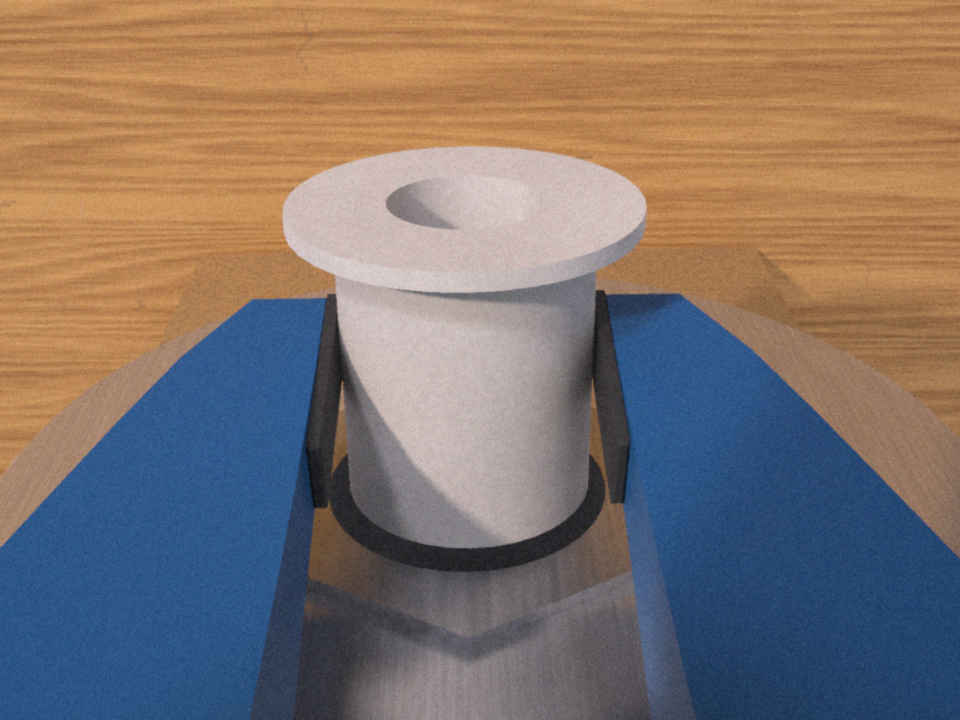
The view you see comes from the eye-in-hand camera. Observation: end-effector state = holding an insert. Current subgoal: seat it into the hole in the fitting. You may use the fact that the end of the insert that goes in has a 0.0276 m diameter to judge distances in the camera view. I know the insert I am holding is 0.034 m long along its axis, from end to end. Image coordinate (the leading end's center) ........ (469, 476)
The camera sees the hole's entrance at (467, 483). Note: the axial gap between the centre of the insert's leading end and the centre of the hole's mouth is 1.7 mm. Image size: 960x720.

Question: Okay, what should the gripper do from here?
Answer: It's lined up and straight, so push it straight in.

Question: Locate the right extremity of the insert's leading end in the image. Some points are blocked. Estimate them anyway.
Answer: (587, 474)

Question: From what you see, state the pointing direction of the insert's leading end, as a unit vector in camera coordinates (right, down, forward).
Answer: [0.01, 0.89, 0.46]

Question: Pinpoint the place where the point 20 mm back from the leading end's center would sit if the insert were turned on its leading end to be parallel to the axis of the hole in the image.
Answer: (467, 323)

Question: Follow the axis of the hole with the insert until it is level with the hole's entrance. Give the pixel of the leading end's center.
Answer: (469, 488)

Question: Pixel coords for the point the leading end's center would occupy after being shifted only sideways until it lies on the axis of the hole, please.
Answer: (466, 471)
